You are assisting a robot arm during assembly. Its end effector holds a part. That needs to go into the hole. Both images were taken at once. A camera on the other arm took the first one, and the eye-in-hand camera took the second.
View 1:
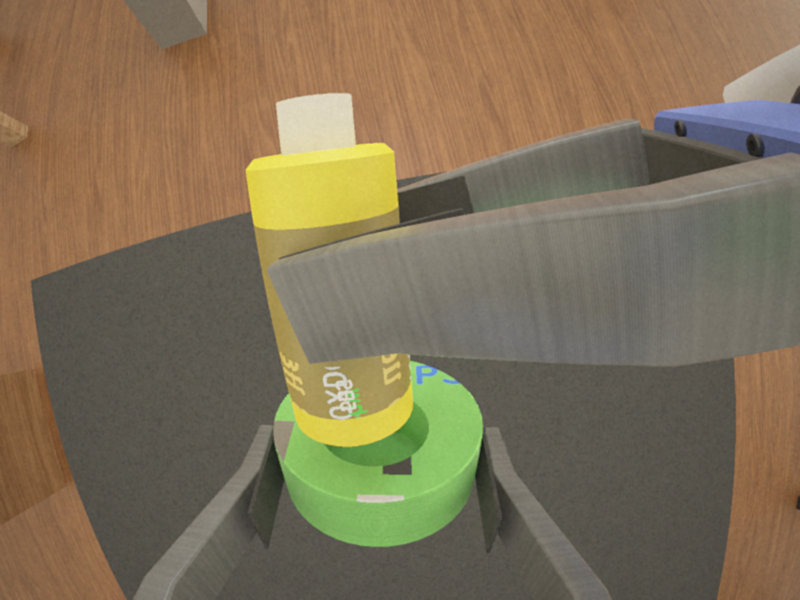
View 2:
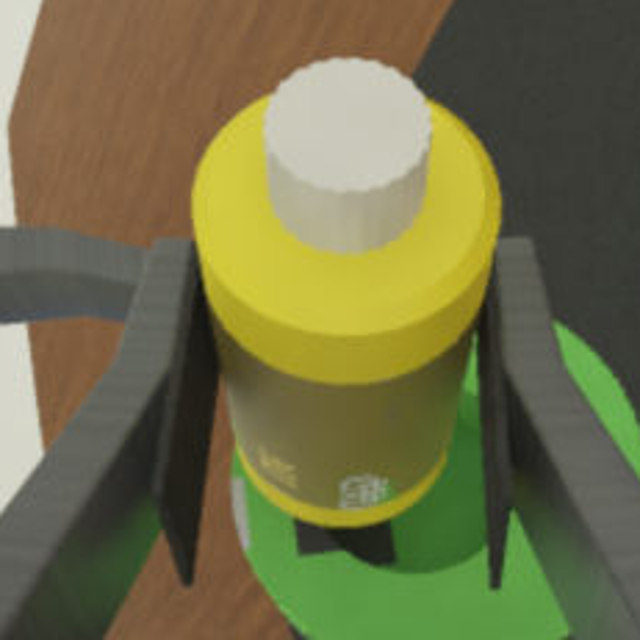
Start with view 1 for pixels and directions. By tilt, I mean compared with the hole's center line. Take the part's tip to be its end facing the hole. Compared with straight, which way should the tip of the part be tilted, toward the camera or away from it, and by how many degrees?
Away from the camera, 4.3°

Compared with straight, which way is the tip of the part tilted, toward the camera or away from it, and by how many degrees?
Toward the camera, 4.3°

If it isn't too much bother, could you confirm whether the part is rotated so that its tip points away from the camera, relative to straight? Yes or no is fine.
No

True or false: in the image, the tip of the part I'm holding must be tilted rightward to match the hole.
False

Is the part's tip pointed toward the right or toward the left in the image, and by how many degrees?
Toward the right, 3.7°

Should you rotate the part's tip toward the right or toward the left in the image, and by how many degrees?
Toward the left, 3.7°

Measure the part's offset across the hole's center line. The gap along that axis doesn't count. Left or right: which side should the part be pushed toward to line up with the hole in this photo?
right

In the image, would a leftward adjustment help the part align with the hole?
No

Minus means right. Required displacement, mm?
-5.8 mm

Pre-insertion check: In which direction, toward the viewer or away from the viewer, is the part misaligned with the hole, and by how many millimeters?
Toward the viewer, 10.1 mm

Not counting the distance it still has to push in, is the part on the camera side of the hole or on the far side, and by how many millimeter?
On the camera side, 10.1 mm.

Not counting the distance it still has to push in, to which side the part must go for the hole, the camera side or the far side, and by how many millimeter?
To the far side, 10.1 mm.
